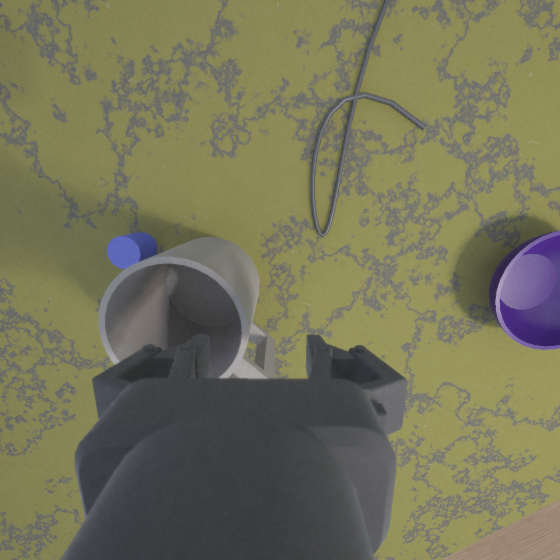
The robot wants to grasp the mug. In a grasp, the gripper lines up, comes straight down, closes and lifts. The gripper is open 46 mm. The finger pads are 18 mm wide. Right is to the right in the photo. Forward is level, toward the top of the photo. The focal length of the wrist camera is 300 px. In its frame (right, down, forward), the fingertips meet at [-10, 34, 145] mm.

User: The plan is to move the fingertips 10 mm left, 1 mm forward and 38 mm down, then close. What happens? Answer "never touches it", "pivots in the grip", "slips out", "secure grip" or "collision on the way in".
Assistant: secure grip

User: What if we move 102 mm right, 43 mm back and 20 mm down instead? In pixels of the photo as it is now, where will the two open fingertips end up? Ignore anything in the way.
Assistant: [398, 401] and [477, 401]

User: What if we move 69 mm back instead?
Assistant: [217, 467] and [303, 468]

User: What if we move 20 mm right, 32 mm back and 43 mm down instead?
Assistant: [258, 365] and [329, 365]

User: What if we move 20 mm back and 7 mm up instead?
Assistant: [209, 397] and [306, 397]

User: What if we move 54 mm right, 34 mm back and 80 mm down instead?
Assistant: [306, 341] and [366, 341]

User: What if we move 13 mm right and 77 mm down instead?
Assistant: [252, 300] and [315, 301]

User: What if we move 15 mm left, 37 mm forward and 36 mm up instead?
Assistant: [135, 301] and [272, 301]

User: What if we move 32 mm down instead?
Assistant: [222, 325] and [301, 325]
